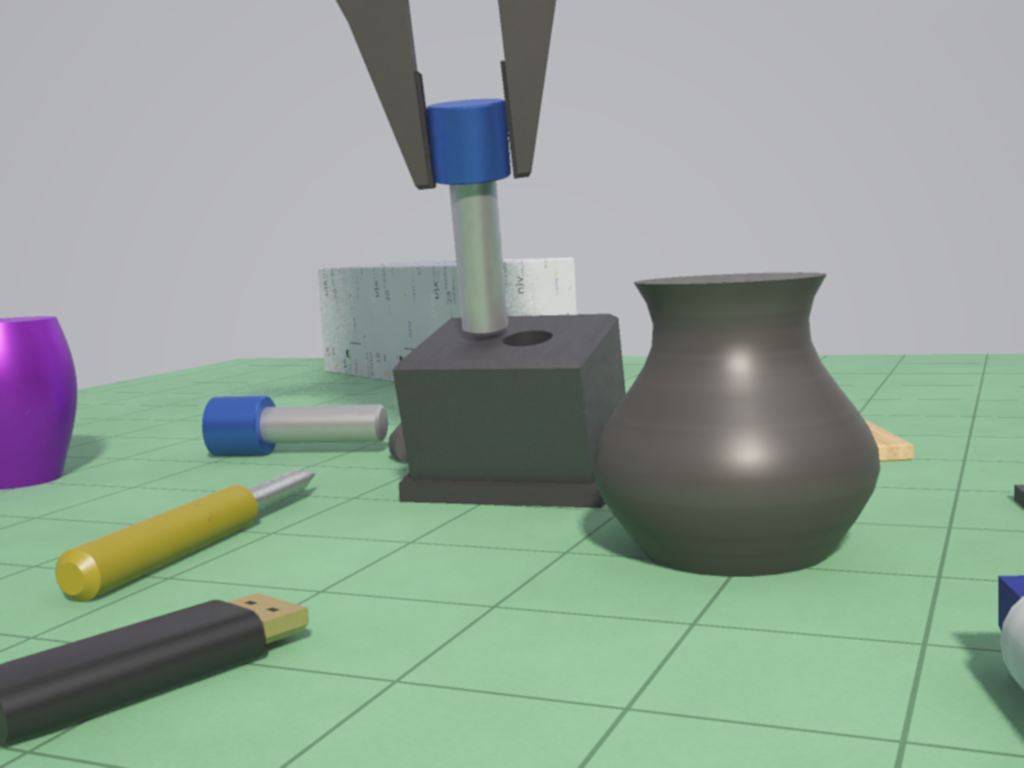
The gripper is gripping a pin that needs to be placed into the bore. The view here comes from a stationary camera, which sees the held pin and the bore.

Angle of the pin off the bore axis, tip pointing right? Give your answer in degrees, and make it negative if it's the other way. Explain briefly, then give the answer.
Tip at (485, 330)
50 mm back along its center line: (467, 127)
If it were straight, that would be at (458, 128)
The difference has a component of 9.8 px right
At about 4.23 px/mm, that's 9.8 / 4.23 = 2.3 mm
Its tail end leans asin(2.3 / 50) = 3° that way, so its tip points left
Answer: -3

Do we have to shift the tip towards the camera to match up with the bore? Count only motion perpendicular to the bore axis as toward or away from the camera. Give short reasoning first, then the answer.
Tip at (485, 330), bore at (527, 338)
Gap along the axis ≈ 1.6 mm
Pushed straight in, it lands at (486, 336)
Its miss has a component of 7.5 px away from the camera
Scale that way ≈ 1.18 px/mm
Offset = 7.5 / 1.18 = 6.4 mm
Answer: Yes

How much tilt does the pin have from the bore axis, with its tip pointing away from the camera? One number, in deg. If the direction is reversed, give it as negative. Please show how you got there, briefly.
If it were straight, the pin would be seen about 73° from end-on
It's seen about 74° from end-on
Its tail end leans 74 - 73 = 1° away from the camera, so its tip points towards the camera
Answer: -1
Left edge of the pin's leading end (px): (466, 331)
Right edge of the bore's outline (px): (552, 335)
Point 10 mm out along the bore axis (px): (522, 299)
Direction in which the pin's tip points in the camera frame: [0.08, 0.95, 0.32]
